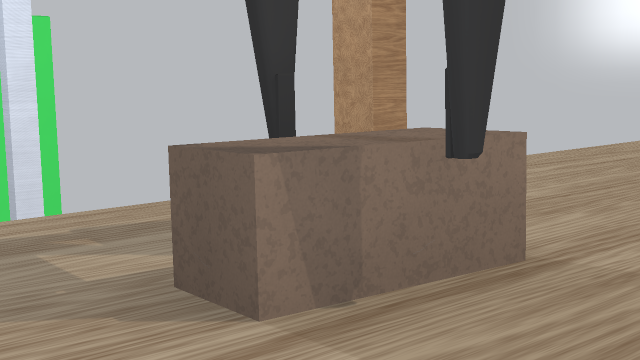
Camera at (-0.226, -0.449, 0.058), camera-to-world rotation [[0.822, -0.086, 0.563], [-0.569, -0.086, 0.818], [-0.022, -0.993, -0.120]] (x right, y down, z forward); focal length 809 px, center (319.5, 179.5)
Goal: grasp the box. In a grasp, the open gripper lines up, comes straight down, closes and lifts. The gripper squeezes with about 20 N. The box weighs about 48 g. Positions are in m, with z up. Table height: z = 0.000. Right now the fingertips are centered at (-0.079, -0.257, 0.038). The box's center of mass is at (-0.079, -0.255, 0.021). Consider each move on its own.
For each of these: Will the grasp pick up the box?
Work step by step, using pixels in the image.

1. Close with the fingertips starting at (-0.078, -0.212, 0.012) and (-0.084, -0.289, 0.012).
Open fingertips: (284, 217) and (418, 256)
Their height above the table: 0.012 m
Way in: clear.
The fingers overlap it by 0.030 m from their tips.
Width at the pads: 0.046 m
Once gripped, the pads press on it about 5° from head-on.
Weight: about 48 g
Center of mass: (357, 206), 0.003 m horizontally from the middle of where it's gripped
The pads can hold that.
Answer: Yes.

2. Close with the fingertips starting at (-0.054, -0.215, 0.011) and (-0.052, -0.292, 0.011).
Open fingertips: (345, 213) and (512, 245)
Their height above the table: 0.011 m
Way in: clear.
The fingers overlap it by 0.030 m from their tips.
Width at the pads: 0.045 m
Once gripped, the pads press on it head-on.
Weight: about 48 g
Center of mass: (357, 206), 0.026 m horizontally from the middle of where it's gripped
The pads can hold that.
Answer: Yes.

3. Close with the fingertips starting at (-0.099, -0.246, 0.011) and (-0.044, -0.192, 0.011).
Open fingertips: (284, 241) and (331, 203)
Their height above the table: 0.011 m
Way in: a finger hits the box at (289, 141).
Answer: No.

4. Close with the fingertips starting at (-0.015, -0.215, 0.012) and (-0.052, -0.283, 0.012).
Open fingertips: (425, 199) and (488, 236)
Their height above the table: 0.012 m
Way in: clear.
The fingers overlap it by 0.029 m from their tips.
They meet a corner or a slope.
That's too steep for friction to hold.
Answer: No.

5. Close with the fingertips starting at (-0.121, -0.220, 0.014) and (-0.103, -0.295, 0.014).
Open fingertips: (182, 230) and (377, 264)
Their height above the table: 0.014 m
Way in: clear.
The fingers overlap it by 0.028 m from their tips.
Width at the pads: 0.046 m
Once gripped, the pads press on it about 10° from head-on.
Weight: about 48 g
Center of mass: (357, 206), 0.033 m horizontally from the middle of where it's gripped
The pads can hold that.
Answer: Yes.

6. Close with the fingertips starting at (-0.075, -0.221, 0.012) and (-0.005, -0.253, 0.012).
Open fingertips: (306, 219) and (517, 208)
Their height above the table: 0.012 m
Way in: clear.
The fingers overlap it by 0.029 m from their tips.
They meet a corner or a slope.
That's too steep for friction to hold.
Answer: No.

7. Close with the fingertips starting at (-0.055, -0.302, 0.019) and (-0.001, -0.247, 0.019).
Open fingertips: (531, 221) and (513, 185)
Their height above the table: 0.019 m
Way in: clear.
The fingers overlap it by 0.022 m from their tips.
They meet a corner or a slope.
That's too steep for friction to hold.
Answer: No.

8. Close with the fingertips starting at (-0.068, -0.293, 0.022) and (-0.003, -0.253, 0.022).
Open fingertips: (474, 213) and (522, 179)
Their height above the table: 0.022 m
Way in: clear.
The fingers overlap it by 0.019 m from their tips.
They meet a corner or a slope.
That's too steep for friction to hold.
Answer: No.
